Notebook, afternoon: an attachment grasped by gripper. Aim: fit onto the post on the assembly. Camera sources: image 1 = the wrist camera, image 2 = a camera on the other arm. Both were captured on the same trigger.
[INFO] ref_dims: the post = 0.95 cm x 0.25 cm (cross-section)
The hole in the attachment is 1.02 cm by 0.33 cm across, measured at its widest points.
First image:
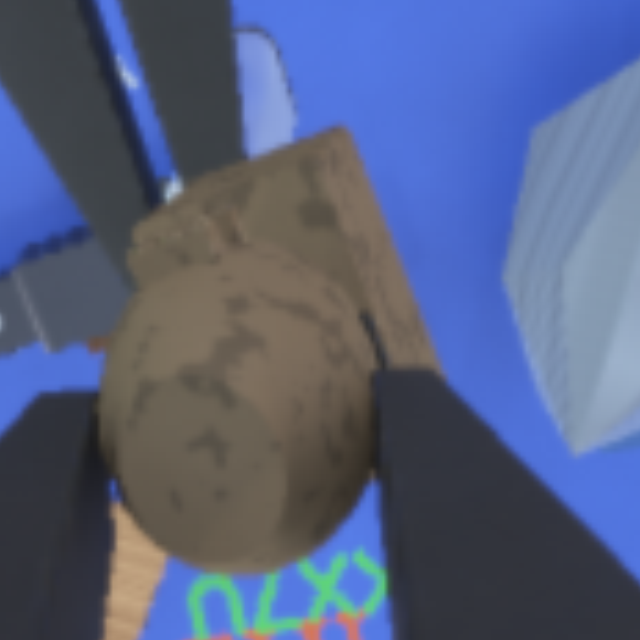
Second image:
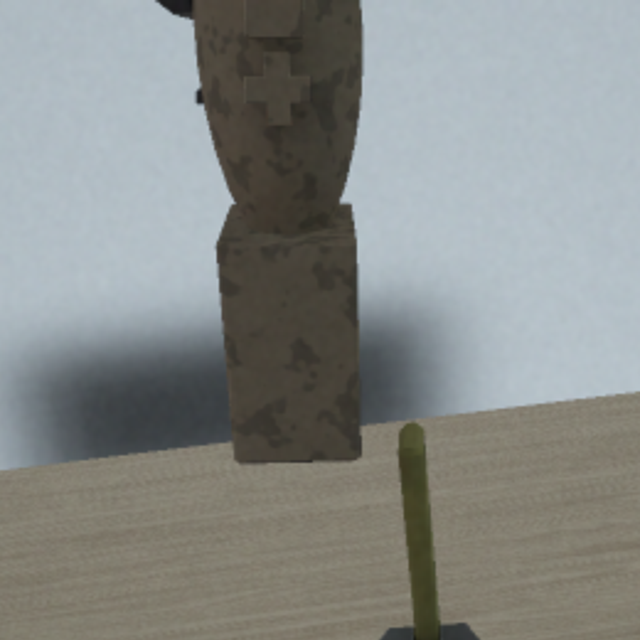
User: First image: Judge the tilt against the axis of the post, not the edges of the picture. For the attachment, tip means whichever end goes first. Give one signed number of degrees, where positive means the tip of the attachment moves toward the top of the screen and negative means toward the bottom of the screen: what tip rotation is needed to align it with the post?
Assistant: 2
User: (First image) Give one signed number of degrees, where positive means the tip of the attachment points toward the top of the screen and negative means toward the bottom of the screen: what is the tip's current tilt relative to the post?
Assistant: -2
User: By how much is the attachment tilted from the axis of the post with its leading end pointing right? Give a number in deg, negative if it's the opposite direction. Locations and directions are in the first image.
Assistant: 6
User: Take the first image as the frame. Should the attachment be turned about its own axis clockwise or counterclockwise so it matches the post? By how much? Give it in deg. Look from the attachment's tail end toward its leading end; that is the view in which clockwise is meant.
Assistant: Clockwise, 5°
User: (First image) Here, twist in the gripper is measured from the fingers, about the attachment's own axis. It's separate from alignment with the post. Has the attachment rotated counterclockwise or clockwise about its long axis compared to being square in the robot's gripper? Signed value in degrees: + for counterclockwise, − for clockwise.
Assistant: 17
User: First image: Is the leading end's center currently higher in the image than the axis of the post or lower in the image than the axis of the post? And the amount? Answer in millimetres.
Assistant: Higher, 8 mm
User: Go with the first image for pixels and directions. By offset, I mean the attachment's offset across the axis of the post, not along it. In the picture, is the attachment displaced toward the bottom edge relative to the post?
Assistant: No
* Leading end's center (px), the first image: (316,286)
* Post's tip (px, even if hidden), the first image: (191,395)
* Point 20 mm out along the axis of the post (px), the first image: (171,488)
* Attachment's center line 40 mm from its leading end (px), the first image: (221,439)
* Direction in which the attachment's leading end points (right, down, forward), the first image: [0.16, -0.21, 0.97]
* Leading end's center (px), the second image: (299,425)
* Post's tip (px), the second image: (410,434)
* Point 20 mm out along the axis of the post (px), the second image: (391,224)
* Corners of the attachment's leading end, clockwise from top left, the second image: (245,393), (355,391), (362,462), (233,465)
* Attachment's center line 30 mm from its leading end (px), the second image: (281,71)
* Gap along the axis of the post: 3 mm
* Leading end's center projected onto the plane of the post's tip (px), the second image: (304,460)
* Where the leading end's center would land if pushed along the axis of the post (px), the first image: (317,274)
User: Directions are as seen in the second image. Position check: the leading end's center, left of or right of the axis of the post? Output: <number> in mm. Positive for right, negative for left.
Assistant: -11
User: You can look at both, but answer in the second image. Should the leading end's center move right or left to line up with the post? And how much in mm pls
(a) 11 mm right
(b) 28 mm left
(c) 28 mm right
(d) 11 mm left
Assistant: a
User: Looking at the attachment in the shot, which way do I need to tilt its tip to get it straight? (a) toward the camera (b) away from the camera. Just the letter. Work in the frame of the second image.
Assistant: a
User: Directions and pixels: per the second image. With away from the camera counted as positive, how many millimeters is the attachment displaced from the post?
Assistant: -4 mm
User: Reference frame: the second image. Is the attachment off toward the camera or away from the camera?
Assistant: toward the camera
